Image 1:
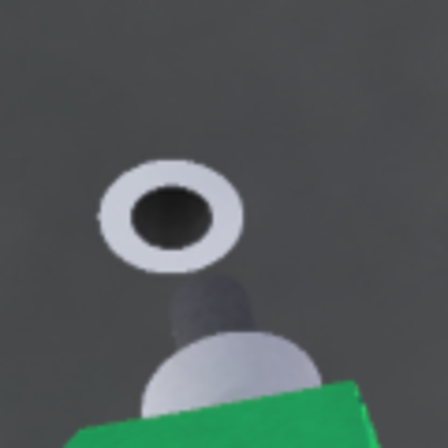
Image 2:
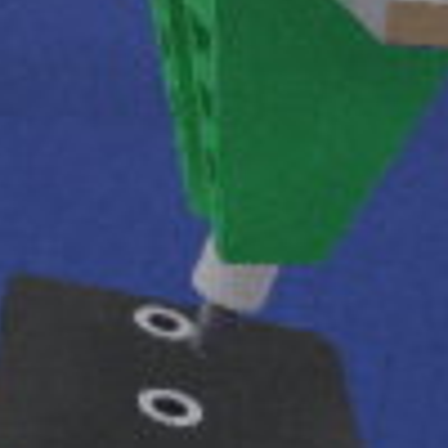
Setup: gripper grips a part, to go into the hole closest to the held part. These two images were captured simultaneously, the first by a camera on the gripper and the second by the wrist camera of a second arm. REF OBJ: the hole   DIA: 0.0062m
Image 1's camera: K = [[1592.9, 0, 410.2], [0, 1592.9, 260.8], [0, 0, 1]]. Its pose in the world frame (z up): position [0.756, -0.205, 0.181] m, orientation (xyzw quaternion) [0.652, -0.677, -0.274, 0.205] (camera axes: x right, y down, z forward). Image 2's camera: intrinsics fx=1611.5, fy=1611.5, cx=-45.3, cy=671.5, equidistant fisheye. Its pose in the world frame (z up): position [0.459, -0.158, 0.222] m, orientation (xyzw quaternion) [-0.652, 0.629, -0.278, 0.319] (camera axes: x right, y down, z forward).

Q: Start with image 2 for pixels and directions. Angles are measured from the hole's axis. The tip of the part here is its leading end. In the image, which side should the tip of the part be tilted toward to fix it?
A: Right
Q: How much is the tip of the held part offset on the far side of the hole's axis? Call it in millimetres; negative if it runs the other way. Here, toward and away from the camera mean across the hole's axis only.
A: 1.2
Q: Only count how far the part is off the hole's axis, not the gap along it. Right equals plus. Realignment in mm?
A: -2.3 mm
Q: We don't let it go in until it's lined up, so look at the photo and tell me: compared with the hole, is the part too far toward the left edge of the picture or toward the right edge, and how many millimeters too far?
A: Toward the right edge, 2.3 mm
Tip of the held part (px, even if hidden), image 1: (207, 298)
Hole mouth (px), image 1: (171, 217)
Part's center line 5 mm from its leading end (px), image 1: (218, 343)
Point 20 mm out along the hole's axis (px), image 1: (175, 403)
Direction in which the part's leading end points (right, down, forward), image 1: [-0.25, -0.59, 0.77]
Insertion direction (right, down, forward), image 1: [-0.13, -0.63, 0.77]
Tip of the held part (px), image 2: (201, 351)
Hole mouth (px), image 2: (170, 407)
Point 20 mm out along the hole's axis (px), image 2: (200, 299)
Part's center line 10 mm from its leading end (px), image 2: (224, 297)
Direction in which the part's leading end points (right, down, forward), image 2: [-0.29, 0.74, 0.61]
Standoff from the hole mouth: 10.7 mm
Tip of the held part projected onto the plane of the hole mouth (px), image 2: (184, 407)
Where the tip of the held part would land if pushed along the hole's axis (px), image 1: (203, 205)
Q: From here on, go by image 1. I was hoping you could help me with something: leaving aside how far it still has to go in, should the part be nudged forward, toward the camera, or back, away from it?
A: back
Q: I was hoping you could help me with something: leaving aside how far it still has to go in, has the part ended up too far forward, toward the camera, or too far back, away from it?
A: forward
